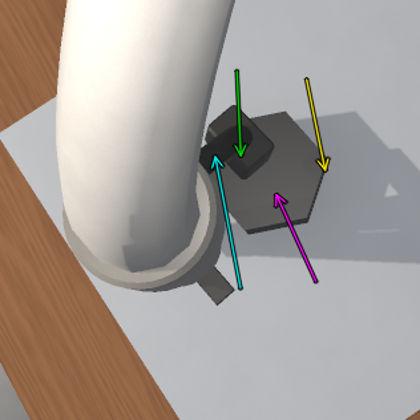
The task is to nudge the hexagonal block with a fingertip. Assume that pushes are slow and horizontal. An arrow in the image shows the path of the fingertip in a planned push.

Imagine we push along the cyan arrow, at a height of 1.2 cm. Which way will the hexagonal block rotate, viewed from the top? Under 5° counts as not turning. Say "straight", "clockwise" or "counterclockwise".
clockwise

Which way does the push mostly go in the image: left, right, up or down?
up
